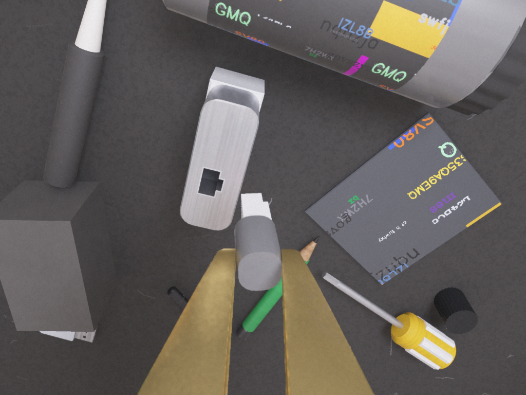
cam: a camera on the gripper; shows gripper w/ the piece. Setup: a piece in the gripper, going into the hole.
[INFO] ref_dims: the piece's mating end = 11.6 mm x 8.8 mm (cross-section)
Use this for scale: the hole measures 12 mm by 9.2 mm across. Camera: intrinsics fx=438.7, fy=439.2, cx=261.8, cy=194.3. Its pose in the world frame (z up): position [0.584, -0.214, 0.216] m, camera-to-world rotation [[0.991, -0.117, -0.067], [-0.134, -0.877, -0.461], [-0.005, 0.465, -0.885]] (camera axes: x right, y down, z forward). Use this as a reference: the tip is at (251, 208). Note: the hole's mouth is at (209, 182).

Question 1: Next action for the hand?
Tilt the piece's back end 6° left, pivoting on its tip. Turn it 15° clockwise, as seen from its back end. Move the piece 17.0 mm left and 12.1 mm away from the camera. Then slide it straight in.

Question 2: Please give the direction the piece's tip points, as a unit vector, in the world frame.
[-0.09, 0.04, -0.99]

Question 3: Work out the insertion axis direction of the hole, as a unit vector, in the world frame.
[0.00, 0.00, -1.00]

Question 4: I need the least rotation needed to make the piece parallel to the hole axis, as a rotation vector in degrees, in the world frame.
[-2, -5, 0]

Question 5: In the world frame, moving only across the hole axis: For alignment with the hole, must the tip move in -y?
yes
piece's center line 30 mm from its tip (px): (259, 264)
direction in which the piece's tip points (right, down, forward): [-0.09, -0.48, 0.87]
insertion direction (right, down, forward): [0.00, -0.47, 0.89]
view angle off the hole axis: 27°
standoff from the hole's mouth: 37.8 mm
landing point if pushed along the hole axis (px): (253, 162)
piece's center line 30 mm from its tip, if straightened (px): (248, 262)
